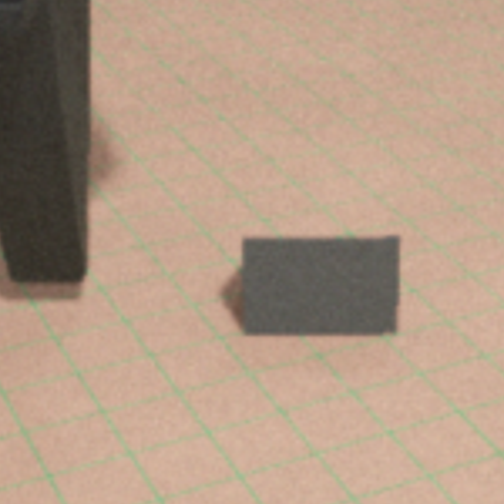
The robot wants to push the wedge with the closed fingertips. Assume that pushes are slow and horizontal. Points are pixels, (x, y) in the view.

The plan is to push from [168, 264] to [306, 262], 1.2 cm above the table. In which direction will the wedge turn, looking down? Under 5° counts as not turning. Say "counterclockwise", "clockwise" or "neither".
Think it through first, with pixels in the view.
In the view, it goes mostly right.
The center of mass is at [321, 274]. Projected to the push's height, it's at [321, 262].
The push's line passes through the center of mass.
Pushing right, through the center of mass, slides it with almost no turn.
Answer: neither
